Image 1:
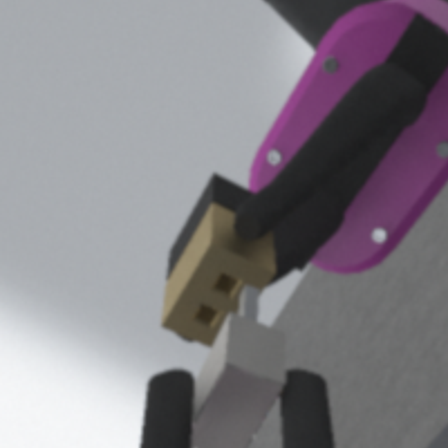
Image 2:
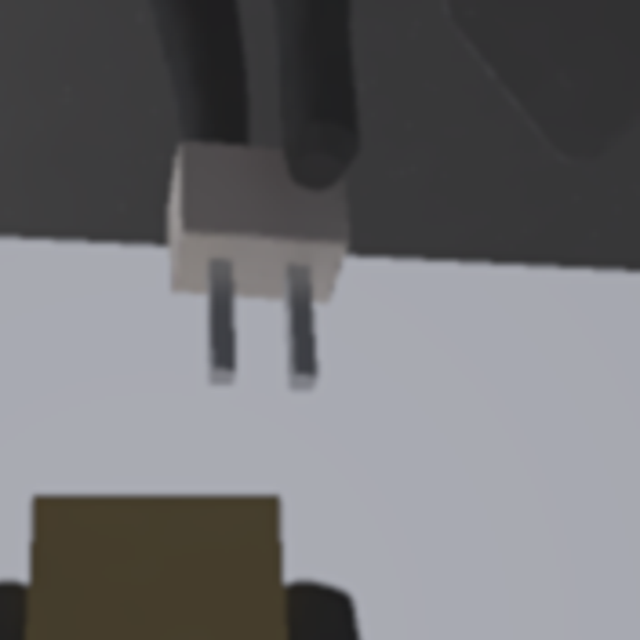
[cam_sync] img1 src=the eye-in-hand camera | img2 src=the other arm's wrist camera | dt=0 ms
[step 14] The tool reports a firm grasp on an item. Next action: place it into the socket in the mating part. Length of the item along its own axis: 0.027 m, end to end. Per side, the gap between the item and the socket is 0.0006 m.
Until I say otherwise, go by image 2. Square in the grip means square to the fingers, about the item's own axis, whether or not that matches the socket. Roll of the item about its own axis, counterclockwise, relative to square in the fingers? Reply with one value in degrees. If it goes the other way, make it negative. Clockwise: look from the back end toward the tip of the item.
-23
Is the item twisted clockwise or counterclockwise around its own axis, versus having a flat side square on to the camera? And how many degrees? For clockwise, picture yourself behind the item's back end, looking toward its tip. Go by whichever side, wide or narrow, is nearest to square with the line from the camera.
Counterclockwise, 12°
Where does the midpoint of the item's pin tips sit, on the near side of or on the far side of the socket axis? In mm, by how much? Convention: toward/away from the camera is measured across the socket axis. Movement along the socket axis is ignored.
Far side, 1.2 mm
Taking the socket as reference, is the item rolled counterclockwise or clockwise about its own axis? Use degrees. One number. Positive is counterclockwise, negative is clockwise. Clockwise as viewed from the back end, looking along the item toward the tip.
6
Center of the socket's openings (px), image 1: (216, 300)
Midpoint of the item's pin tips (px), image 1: (240, 311)
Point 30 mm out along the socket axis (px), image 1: (213, 406)
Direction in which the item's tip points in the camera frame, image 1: [0.06, -0.65, 0.76]
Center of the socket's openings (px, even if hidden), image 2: (156, 530)
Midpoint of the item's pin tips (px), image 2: (263, 380)
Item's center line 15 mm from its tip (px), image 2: (257, 262)
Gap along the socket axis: 16.7 mm
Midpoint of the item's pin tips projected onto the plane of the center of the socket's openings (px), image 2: (269, 533)
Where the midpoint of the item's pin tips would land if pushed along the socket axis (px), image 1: (239, 258)
